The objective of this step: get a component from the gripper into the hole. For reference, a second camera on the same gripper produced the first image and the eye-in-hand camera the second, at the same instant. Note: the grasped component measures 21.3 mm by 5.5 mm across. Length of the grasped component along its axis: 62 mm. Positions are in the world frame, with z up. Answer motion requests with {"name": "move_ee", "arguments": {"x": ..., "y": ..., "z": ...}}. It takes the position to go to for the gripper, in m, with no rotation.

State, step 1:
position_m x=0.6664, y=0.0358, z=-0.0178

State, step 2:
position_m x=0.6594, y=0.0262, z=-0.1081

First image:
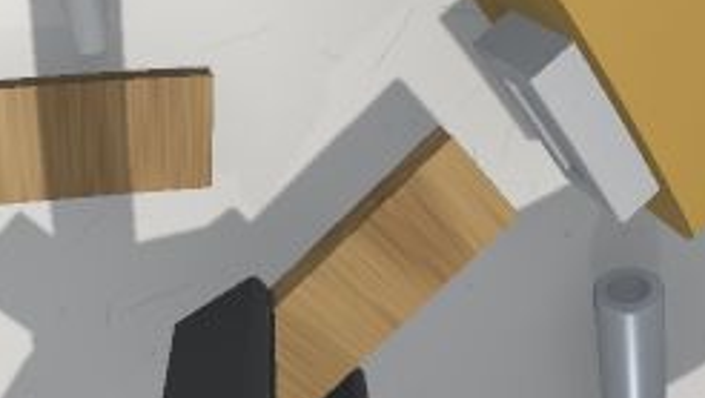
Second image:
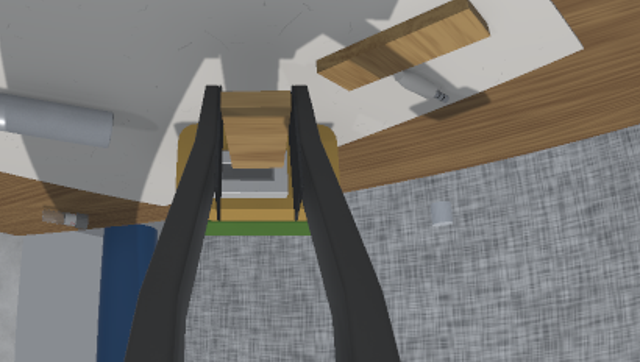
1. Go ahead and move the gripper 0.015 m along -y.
{"name": "move_ee", "arguments": {"x": 0.6594, "y": 0.0112, "z": -0.1081}}

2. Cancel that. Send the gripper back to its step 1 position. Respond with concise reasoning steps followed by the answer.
Now at x=0.6594, y=0.0262, z=-0.1081
Move by x=0.0070, y=0.0096, z=0.0903
x: 0.6594 + 0.0070 = 0.6664
y: 0.0262 + 0.0096 = 0.0358
z: -0.1081 + 0.0903 = -0.0178
Answer: {"name": "move_ee", "arguments": {"x": 0.6664, "y": 0.0358, "z": -0.0178}}
